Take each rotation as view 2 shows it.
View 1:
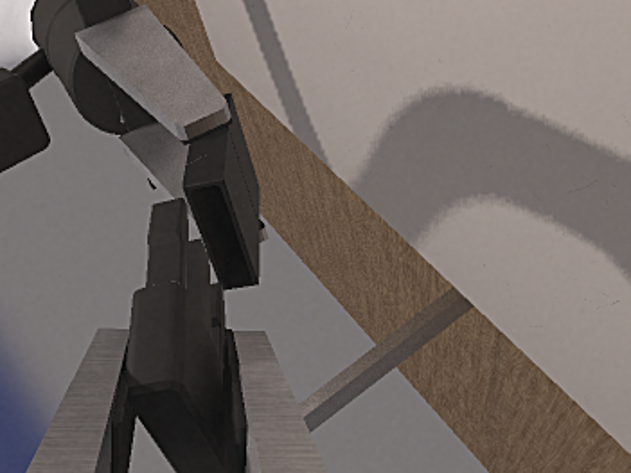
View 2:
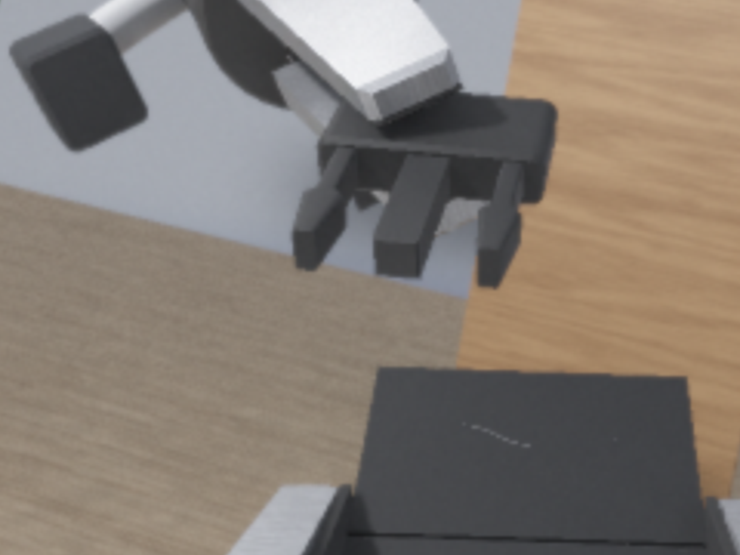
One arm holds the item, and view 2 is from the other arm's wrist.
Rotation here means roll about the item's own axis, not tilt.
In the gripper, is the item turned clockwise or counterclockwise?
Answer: clockwise
